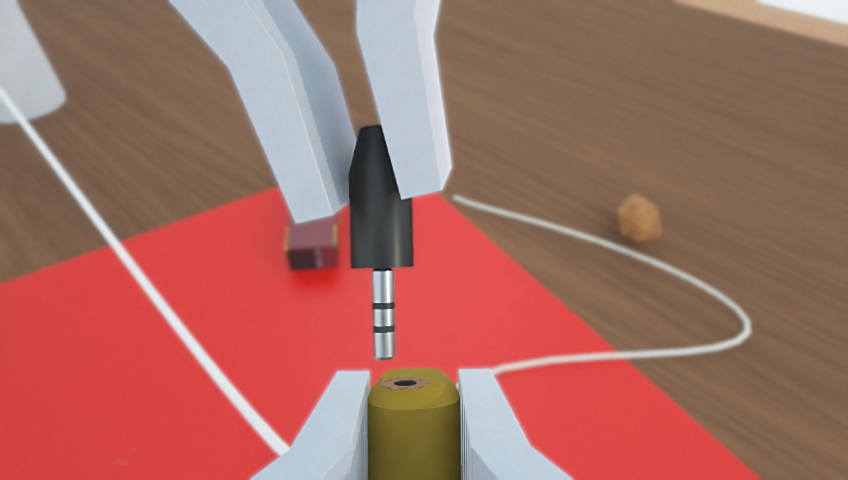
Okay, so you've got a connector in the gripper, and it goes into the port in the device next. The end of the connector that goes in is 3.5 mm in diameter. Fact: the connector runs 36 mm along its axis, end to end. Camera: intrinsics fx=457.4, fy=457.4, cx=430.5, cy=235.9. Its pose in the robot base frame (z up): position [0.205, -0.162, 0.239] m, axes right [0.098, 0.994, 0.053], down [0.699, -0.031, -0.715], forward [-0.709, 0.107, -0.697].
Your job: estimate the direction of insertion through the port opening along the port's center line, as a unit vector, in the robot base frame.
[0.74, -0.02, -0.67]
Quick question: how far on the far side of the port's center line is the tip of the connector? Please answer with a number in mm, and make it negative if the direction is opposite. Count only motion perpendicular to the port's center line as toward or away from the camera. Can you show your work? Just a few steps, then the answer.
Tip at (384, 358), port at (405, 383)
Gap along the axis ≈ 5.0 mm
Pushed straight in, it lands at (384, 391)
Its miss has a component of 7.7 px nearer to the camera
Scale that way ≈ 1.69 px/mm
Offset = 7.7 / 1.69 = 4.6 mm
So: -4.6
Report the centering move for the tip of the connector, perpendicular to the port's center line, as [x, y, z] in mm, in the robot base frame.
[-2.9, 3.3, -3.3]
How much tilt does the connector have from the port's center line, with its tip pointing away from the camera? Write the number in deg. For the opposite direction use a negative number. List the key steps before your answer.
If it were straight, the connector would be seen about 79° from end-on
It's seen about 78° from end-on
Its rear end leans 79 - 78 = 1° nearer to the camera, so its tip points further from the camera
So: 1
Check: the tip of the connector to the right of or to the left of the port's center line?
left
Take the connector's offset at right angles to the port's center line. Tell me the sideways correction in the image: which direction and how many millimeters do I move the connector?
Right, 3.2 mm
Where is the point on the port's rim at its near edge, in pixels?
(405, 386)
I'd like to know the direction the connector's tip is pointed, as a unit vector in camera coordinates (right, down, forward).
[0.03, 1.00, -0.05]
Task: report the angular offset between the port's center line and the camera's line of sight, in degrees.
76°
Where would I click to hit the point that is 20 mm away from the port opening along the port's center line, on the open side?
(403, 261)
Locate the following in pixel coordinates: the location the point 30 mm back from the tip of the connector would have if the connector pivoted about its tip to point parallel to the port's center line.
(382, 166)
